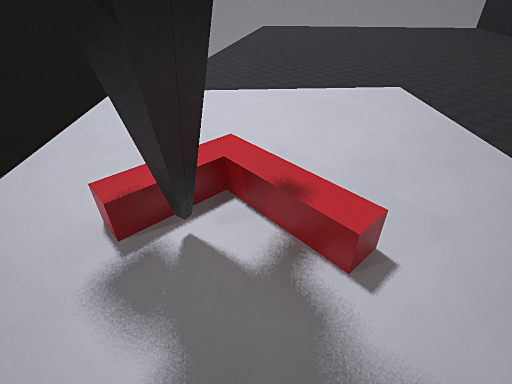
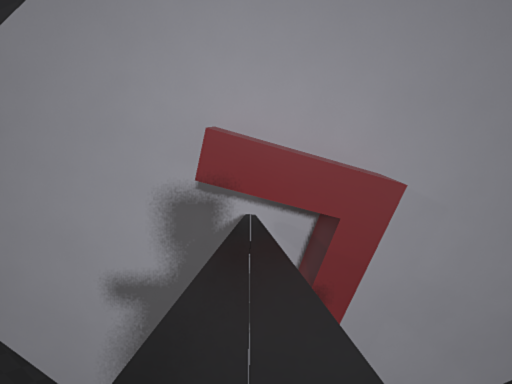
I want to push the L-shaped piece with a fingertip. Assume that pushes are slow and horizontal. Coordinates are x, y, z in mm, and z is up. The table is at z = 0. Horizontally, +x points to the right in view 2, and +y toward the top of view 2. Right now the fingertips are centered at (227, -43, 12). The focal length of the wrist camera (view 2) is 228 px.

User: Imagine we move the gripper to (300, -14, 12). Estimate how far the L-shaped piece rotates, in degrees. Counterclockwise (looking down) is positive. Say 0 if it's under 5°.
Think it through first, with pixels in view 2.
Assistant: The push goes from (250, 219) to (375, 171).
In view 2, it goes mostly right.
The center of mass is at (310, 234).
The push's line passes above the center of mass.
Pushing right, above the center of mass, turns it clockwise.
Answer: -33

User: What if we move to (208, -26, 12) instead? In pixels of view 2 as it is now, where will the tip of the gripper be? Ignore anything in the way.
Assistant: (218, 192)
